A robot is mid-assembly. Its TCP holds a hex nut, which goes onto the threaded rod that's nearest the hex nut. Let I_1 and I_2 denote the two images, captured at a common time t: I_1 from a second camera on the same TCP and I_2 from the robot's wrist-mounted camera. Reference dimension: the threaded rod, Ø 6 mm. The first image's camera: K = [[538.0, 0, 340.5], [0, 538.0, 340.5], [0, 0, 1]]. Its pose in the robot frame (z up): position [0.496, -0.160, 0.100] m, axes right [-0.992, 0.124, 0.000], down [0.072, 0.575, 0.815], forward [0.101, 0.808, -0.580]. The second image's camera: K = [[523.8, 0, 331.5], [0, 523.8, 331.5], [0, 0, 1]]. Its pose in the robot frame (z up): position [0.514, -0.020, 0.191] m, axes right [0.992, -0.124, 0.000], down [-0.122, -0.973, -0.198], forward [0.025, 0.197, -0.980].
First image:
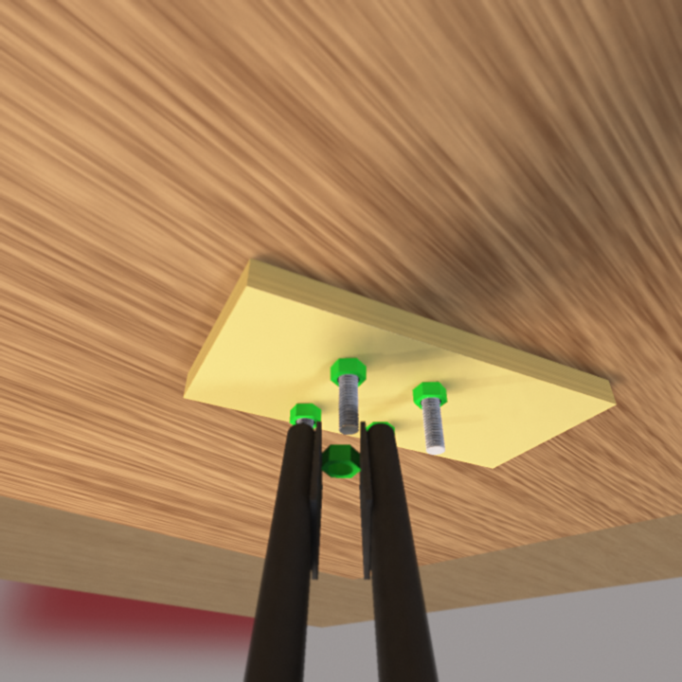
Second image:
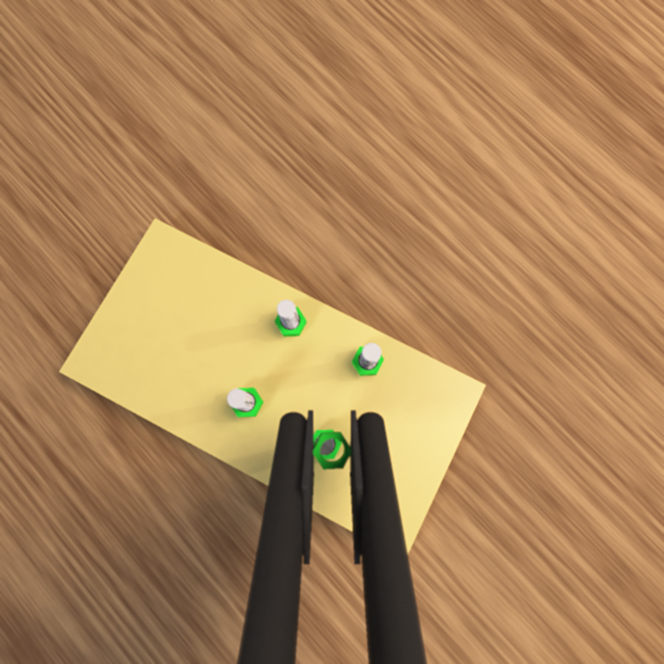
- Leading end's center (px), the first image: (341, 452)
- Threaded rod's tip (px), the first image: (348, 430)
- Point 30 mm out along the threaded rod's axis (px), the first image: (349, 539)
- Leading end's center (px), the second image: (331, 448)
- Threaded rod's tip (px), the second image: (324, 445)
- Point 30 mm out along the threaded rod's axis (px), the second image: (322, 446)
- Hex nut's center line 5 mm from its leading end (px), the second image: (332, 451)
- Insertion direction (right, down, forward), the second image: [0.00, 0.20, 0.98]
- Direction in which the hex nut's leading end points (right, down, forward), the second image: [-0.05, 0.08, 1.00]
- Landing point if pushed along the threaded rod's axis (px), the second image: (331, 448)
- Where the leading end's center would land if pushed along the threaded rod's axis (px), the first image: (341, 429)

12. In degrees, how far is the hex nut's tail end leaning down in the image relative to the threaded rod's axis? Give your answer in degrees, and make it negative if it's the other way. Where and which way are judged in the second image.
7

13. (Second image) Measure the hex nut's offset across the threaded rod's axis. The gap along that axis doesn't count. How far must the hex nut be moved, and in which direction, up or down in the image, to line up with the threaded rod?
1.0 mm up

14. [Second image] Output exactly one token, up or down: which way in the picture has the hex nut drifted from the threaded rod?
down

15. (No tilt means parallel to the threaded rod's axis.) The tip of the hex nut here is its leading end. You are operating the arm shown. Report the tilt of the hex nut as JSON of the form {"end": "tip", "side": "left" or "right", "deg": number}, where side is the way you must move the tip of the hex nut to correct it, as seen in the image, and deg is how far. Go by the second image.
{"end": "tip", "side": "right", "deg": 3}

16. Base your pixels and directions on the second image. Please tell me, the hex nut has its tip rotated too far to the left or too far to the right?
Too far to the left.

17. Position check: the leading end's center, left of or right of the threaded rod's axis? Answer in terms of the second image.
Right

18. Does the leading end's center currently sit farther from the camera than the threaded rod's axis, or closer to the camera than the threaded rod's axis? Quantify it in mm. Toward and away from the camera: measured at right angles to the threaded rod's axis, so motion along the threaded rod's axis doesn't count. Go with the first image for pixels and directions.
1.0 mm closer

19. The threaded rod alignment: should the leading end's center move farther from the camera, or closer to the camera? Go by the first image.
Farther
